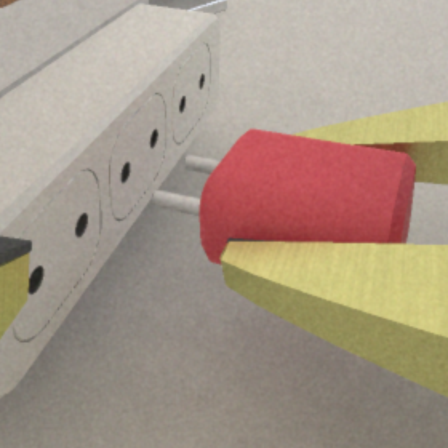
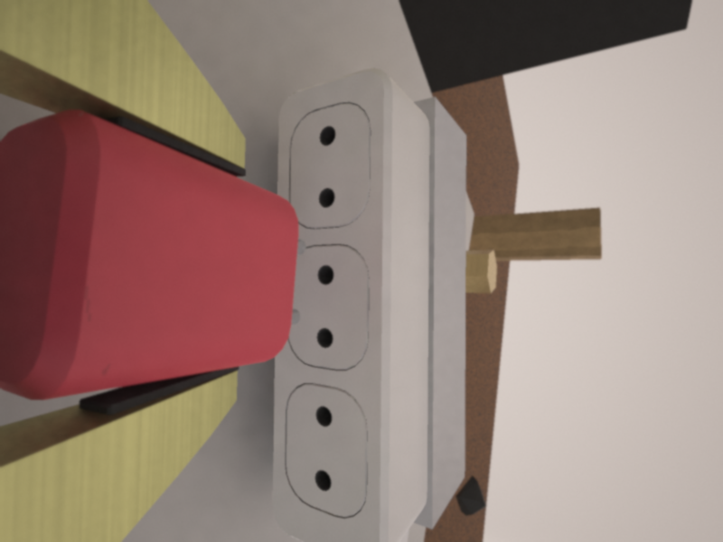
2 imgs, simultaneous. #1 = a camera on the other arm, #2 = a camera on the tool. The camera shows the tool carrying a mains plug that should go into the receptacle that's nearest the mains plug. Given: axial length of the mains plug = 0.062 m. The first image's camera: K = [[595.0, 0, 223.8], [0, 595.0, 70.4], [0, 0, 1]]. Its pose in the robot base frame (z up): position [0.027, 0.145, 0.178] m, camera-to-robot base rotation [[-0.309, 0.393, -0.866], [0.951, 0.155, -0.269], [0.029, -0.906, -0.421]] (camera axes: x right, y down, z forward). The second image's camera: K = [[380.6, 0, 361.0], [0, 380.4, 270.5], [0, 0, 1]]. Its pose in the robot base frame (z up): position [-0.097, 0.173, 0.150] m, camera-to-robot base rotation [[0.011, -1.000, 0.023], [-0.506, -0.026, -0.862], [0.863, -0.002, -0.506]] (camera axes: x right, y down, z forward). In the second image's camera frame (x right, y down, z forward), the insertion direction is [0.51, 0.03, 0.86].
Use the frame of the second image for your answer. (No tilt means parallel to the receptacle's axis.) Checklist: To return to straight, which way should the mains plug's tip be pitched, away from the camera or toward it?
The tip should be pitched 4° toward the camera.

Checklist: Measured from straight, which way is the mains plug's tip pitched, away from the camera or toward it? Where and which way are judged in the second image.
The tip is pitched 4° away from the camera.

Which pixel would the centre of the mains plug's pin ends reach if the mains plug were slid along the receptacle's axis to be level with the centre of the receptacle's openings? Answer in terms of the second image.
x=324, y=281

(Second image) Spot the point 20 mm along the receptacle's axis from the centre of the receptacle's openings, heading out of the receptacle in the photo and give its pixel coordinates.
x=279, y=310

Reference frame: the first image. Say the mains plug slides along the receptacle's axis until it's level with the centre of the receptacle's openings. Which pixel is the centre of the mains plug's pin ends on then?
x=129, y=169

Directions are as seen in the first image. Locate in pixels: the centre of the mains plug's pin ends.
x=171, y=178

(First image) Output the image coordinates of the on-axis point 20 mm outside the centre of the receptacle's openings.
x=205, y=168

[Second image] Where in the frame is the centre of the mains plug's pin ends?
x=297, y=281

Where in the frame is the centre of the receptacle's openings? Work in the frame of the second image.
x=325, y=306

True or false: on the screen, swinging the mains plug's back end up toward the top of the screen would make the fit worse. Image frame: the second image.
True

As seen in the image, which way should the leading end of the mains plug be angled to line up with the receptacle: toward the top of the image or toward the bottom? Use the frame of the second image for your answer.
top

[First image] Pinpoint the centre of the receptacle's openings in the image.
x=140, y=154

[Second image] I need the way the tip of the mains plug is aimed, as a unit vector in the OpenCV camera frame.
[0.44, 0.10, 0.89]

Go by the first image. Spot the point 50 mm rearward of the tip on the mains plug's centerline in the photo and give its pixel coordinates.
x=355, y=216

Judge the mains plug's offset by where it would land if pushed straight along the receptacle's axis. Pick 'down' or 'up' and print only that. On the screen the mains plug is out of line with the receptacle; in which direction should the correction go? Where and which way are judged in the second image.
down

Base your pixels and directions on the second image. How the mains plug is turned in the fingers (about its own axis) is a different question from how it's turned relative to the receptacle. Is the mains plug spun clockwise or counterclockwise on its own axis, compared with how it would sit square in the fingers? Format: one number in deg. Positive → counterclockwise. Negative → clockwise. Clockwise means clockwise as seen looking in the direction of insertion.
0

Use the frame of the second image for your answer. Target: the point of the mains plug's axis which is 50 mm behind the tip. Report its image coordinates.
x=109, y=259
